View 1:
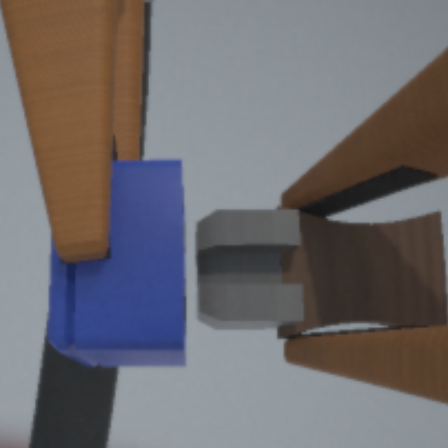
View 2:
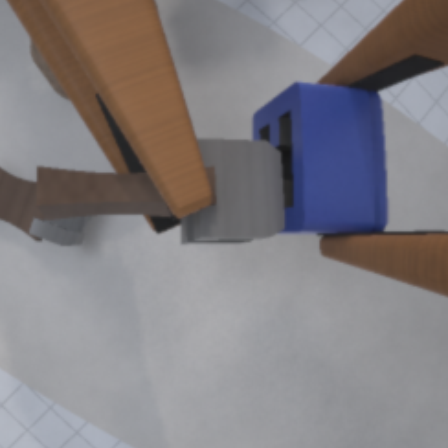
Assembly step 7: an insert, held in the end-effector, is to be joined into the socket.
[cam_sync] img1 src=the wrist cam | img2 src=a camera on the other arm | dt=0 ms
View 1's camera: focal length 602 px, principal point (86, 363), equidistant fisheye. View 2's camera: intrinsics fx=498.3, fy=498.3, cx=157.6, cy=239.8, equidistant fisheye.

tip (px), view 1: (196, 273)
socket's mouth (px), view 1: (185, 272)
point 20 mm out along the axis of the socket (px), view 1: (283, 272)
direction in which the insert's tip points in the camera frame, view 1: [-0.99, 0.01, 0.16]
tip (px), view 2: (269, 196)
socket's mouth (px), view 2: (275, 164)
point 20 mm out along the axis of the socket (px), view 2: (200, 161)
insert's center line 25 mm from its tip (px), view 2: (172, 195)
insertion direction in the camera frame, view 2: [0.99, 0.00, 0.13]
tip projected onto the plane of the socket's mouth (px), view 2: (278, 196)
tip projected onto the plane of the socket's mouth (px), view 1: (185, 273)
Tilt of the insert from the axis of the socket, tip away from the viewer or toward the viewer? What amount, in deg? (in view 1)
1 deg toward
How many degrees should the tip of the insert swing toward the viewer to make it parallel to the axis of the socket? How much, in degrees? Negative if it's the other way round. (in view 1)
-1
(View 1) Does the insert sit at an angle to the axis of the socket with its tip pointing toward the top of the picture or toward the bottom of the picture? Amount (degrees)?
1 deg down
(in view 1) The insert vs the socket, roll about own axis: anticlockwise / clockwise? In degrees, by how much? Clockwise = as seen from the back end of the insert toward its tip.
4 deg anticlockwise
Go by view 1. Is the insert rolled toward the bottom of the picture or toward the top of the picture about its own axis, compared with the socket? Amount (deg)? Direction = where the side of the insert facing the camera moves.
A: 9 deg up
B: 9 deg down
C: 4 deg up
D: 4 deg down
D
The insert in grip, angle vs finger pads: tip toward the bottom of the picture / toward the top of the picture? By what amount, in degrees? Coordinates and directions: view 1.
1 deg down
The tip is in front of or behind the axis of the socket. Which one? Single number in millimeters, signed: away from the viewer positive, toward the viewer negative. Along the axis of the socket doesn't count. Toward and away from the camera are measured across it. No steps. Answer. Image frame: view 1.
8.6
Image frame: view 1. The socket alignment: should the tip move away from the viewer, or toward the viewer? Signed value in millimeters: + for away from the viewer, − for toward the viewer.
-8.6
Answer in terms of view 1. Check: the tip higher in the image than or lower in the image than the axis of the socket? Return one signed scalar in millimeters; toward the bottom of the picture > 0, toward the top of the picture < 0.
0.4
